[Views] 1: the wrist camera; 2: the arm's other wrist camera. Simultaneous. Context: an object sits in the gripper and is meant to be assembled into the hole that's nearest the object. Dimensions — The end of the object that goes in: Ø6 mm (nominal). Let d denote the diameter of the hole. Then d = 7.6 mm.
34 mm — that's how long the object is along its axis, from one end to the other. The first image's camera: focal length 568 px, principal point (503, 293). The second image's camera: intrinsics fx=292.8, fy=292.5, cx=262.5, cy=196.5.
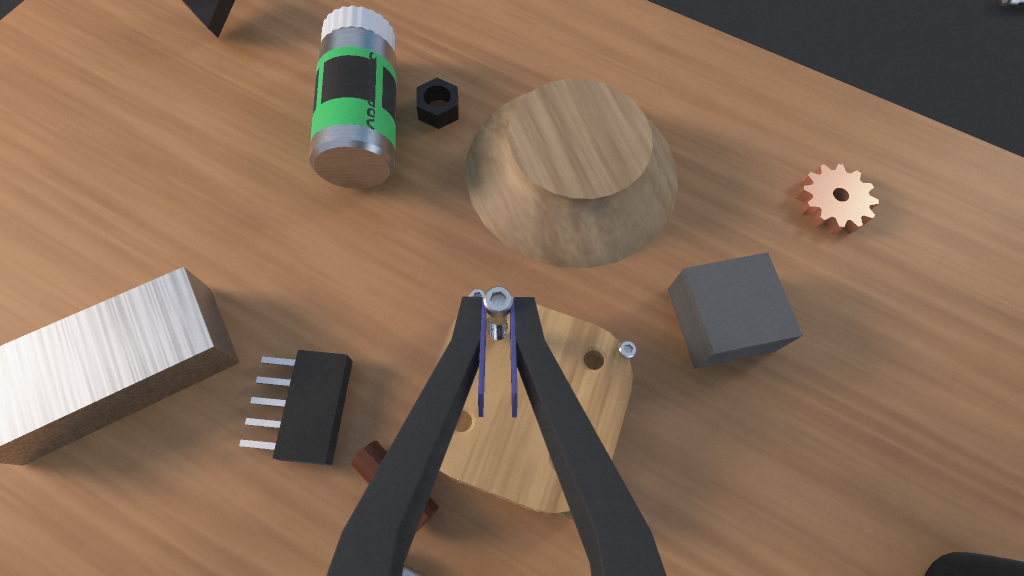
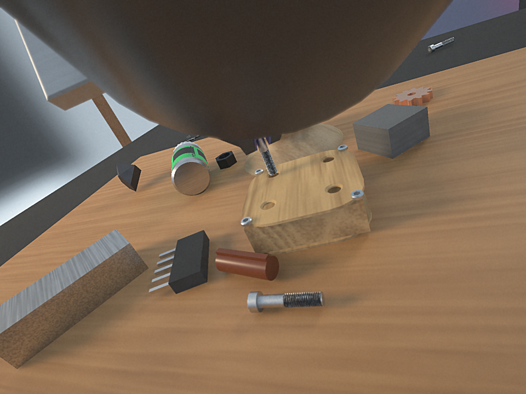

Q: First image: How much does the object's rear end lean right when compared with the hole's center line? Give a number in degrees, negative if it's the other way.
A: -1
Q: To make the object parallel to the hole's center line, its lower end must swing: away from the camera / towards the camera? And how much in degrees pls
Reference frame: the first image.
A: 1 deg away
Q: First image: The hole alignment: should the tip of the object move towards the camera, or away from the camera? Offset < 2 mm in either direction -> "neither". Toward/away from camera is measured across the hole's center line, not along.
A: away
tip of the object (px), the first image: (498, 333)
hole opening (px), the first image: (498, 325)
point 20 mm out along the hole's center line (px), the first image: (499, 306)
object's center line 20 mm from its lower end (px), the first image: (498, 314)
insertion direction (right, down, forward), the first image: [-0.03, 0.37, 0.93]
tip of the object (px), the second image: (273, 173)
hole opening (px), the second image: (273, 173)
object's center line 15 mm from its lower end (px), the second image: (265, 153)
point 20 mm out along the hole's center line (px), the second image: (263, 147)
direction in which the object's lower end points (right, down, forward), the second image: [0.37, 0.81, 0.45]
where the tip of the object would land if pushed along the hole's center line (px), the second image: (274, 175)
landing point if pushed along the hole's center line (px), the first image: (498, 335)
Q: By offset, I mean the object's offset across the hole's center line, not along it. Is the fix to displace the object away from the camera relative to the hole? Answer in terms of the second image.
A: Yes
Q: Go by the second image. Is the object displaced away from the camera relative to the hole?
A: No
